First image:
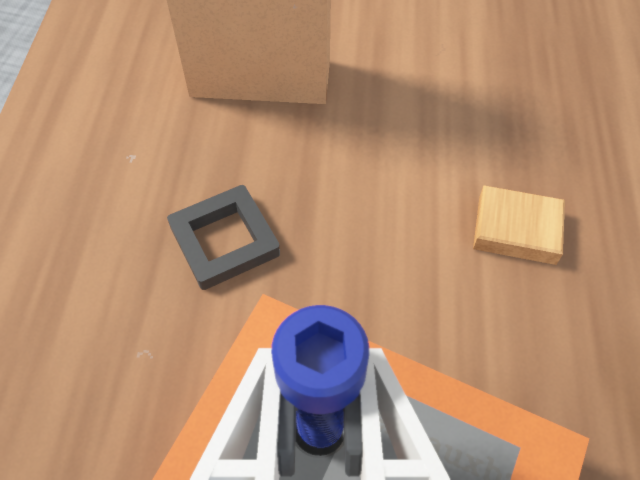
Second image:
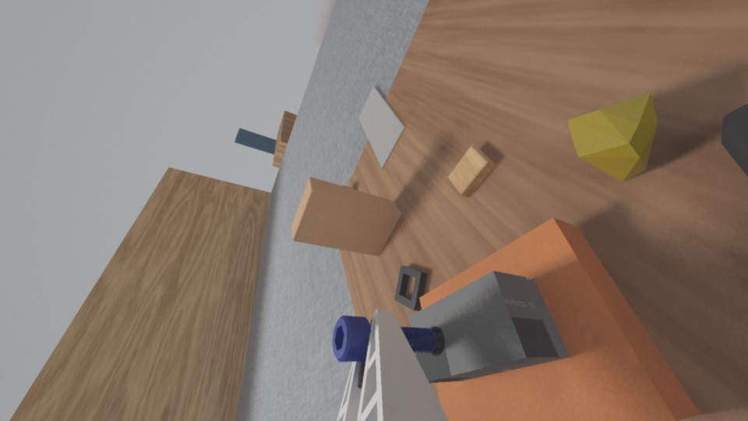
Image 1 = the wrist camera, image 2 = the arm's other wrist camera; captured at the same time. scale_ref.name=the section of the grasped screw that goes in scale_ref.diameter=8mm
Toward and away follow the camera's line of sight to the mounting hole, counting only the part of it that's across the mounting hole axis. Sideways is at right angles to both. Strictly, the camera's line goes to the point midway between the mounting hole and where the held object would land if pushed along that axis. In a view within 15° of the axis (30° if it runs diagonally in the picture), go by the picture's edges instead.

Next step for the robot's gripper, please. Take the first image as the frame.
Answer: It's lined up and straight, so push it straight in.
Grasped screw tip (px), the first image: [320, 424]
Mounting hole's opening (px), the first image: [319, 428]
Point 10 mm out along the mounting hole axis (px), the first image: [319, 409]
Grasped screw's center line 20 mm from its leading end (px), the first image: [320, 383]
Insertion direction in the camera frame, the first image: [0.00, 0.53, 0.85]
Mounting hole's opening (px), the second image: [434, 340]
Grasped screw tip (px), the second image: [428, 340]
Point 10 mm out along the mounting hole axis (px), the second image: [411, 339]
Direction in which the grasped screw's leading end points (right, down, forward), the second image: [0.87, 0.23, 0.43]
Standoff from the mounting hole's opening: 3.0 mm
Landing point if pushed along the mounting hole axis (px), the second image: [435, 340]
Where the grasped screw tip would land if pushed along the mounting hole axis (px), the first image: [320, 429]
